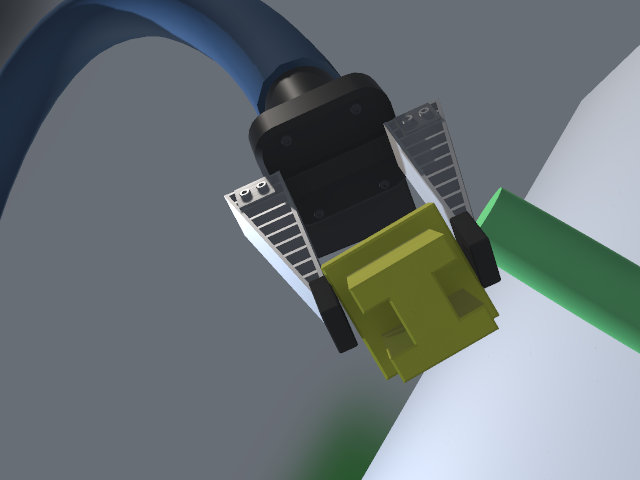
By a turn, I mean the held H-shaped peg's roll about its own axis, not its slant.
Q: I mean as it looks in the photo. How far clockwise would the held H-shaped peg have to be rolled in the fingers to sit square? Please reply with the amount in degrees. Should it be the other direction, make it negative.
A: 6

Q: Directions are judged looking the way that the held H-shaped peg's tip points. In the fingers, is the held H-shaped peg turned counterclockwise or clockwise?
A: Clockwise
